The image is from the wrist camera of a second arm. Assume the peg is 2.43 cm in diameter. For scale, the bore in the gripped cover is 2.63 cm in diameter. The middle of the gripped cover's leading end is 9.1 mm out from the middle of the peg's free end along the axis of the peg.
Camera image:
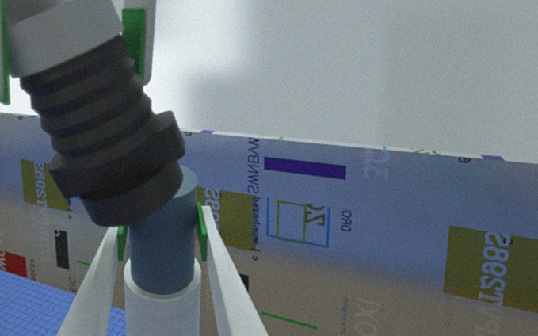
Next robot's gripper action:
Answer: Tilt the gripped cover's tail end 22° right and 3° toward the camera, pivoting on its leading end. Shift the gripped cover 8.1 mm right and 22.8 mm away from the camera. Then push it straight on.

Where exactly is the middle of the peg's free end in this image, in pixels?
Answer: x=162, y=179

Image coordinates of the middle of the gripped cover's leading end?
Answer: x=136, y=193

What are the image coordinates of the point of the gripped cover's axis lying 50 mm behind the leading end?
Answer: x=58, y=31

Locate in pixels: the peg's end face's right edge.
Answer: x=197, y=178

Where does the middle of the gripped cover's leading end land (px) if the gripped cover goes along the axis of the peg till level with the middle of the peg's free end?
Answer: x=137, y=220
